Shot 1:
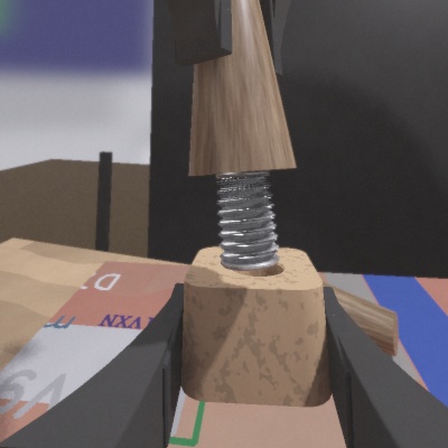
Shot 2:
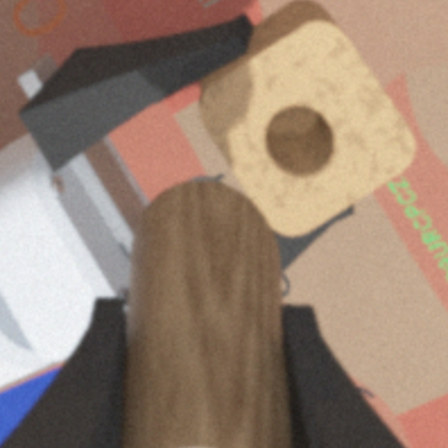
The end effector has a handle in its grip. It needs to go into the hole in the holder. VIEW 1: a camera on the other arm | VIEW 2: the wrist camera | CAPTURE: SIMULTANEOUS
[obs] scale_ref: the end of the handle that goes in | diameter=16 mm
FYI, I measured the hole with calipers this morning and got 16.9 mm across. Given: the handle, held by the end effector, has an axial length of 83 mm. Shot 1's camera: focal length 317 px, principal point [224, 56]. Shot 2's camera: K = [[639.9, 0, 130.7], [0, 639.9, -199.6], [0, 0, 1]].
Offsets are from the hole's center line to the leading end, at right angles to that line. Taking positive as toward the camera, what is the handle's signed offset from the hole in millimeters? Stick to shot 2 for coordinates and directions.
-9.7 mm
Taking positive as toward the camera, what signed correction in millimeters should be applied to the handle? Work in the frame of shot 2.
+9.7 mm
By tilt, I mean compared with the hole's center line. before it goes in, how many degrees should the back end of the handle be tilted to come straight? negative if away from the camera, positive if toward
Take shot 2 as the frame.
-5°
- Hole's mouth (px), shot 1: [257, 267]
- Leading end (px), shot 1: [250, 262]
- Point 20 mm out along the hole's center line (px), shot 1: [255, 201]
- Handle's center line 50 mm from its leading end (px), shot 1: [234, 79]
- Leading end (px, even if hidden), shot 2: [204, 209]
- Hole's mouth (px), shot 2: [299, 140]
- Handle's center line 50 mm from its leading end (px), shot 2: [204, 352]
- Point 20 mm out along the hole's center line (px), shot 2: [313, 181]
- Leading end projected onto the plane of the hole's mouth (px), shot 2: [204, 190]
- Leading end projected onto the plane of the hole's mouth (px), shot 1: [251, 301]
